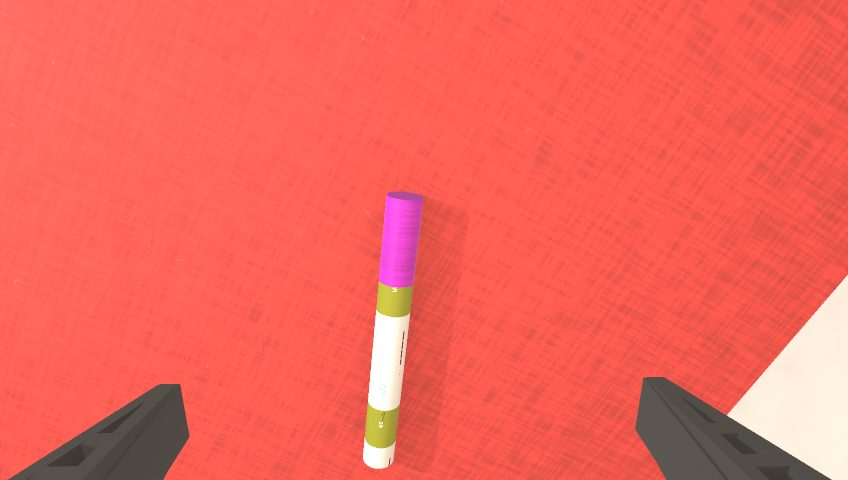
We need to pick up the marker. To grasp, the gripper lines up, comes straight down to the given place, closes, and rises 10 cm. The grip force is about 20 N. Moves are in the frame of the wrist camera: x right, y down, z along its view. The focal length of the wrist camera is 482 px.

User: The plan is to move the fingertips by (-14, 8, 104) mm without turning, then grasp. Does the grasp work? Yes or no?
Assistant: No
